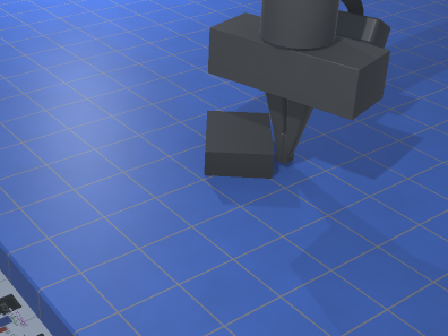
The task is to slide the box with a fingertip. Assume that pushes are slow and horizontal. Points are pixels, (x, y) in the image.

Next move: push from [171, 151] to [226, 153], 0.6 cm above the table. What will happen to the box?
It slides, and turns counterclockwise by about 20° (seen from above).
